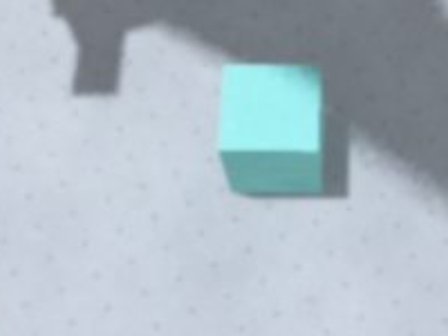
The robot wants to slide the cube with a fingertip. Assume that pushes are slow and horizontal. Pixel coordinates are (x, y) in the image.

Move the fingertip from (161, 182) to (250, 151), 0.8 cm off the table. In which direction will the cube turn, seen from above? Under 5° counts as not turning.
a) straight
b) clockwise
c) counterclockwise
a
